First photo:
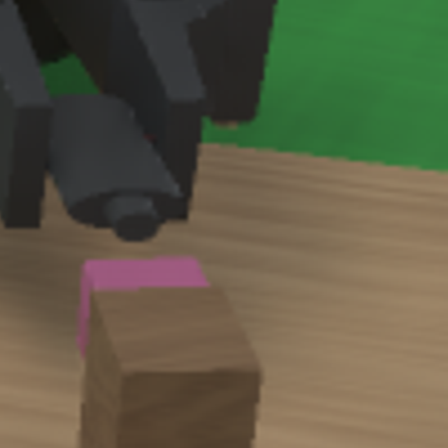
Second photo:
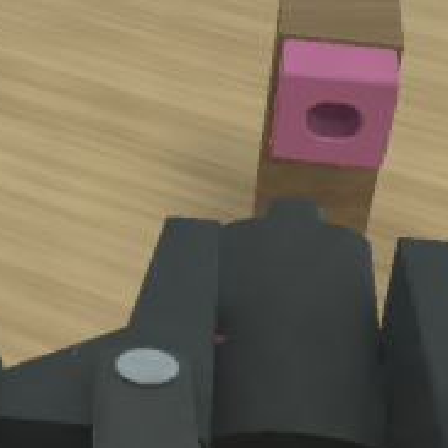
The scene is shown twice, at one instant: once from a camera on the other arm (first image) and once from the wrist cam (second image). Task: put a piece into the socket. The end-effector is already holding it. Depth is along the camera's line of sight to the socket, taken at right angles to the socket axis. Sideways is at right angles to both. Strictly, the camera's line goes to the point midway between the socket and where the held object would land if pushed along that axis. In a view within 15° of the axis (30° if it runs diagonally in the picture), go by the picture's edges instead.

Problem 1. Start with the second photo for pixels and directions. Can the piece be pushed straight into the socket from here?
No. Swing the piece's back end 2° to the left, pivoting on its tip. Move the piece 4.5 mm to the right. Then slide it straight in.

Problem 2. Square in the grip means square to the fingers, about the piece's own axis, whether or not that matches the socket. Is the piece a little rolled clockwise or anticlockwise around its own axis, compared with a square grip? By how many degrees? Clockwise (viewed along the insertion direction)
0°
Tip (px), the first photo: x=137, y=227
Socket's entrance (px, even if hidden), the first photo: x=136, y=301
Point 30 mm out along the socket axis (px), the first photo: x=92, y=195
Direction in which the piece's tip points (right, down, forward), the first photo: [0.08, 0.45, -0.89]
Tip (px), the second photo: x=293, y=212
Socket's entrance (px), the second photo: x=333, y=122
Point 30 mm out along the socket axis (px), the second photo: x=333, y=264
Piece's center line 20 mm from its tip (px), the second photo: x=295, y=325
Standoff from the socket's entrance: 20.7 mm
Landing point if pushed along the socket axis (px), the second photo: x=297, y=120
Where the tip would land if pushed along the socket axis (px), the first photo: x=170, y=302
